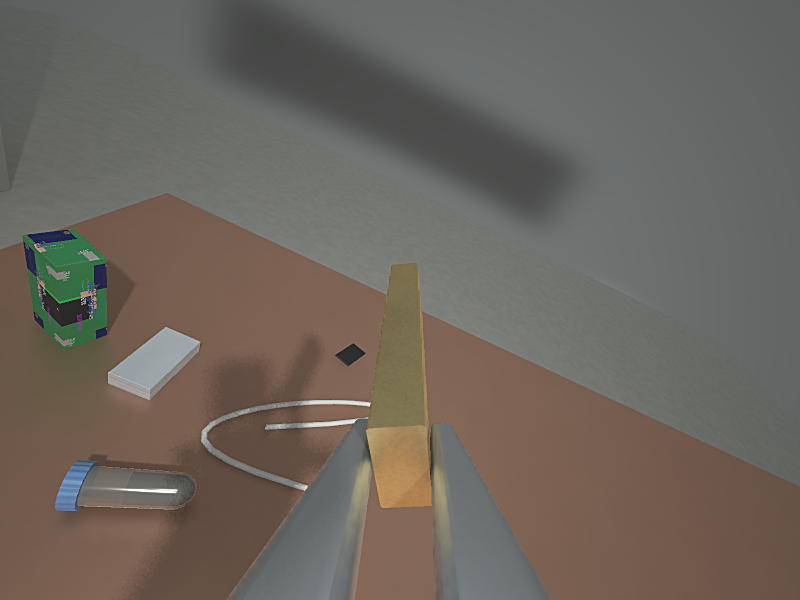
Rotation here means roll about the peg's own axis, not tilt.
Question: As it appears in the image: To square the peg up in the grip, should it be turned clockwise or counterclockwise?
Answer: Clockwise
